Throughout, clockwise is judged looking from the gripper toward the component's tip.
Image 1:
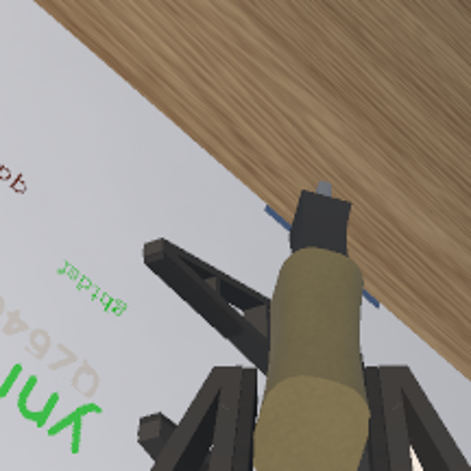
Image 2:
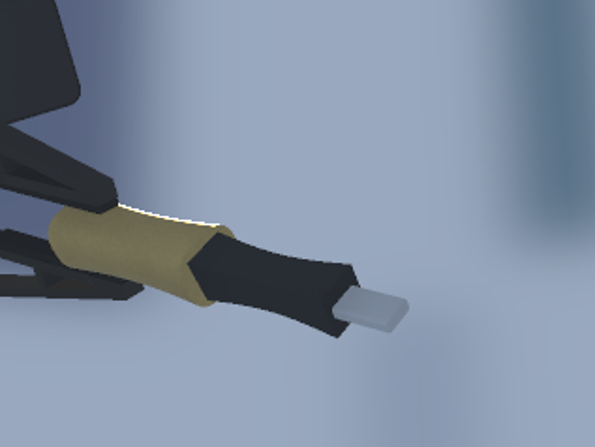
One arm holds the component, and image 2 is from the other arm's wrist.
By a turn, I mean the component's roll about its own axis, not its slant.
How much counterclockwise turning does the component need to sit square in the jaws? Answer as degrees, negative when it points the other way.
15

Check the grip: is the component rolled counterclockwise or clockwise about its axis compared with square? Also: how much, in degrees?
15 deg clockwise
